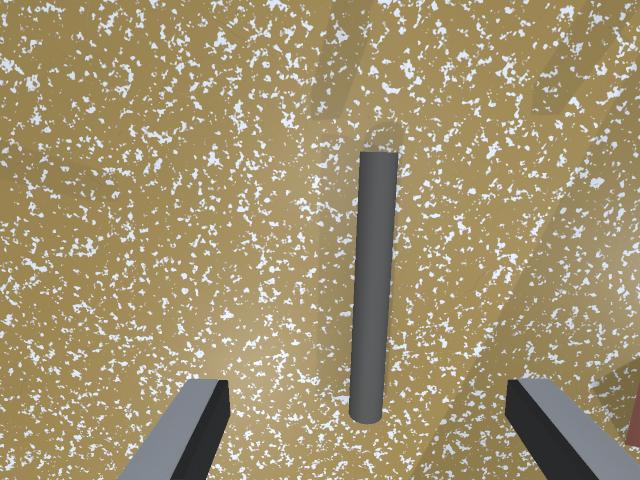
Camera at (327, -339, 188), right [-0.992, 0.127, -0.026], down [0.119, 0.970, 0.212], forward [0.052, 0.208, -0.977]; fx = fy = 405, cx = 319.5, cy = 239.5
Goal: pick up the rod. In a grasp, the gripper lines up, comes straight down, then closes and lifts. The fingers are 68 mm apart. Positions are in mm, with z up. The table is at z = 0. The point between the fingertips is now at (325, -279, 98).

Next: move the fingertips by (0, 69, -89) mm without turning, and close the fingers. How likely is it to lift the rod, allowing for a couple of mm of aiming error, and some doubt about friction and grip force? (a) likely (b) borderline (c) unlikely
b

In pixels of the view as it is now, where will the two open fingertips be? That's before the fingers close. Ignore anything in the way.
(297, 415) and (435, 415)

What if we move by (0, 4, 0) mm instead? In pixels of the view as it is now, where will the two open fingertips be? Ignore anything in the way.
(232, 410) and (505, 410)

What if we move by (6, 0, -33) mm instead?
(236, 340) and (444, 339)

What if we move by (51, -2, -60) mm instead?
(139, 315) and (309, 314)

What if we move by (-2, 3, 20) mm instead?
(217, 467) and (556, 468)

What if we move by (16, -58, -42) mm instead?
(182, 165) and (393, 161)
